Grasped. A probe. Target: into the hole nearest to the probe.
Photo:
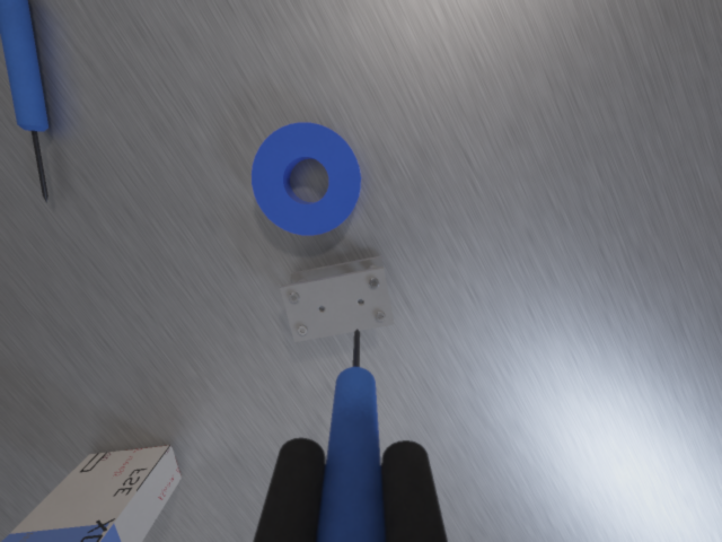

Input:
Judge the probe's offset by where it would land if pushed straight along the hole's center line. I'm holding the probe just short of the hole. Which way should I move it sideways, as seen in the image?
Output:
Right.
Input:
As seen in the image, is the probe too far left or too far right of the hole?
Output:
Too far left
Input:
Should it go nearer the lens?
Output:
No
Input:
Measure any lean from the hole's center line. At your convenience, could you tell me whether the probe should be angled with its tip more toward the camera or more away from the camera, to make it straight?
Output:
Away
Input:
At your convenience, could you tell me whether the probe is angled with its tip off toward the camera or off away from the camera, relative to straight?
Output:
Toward
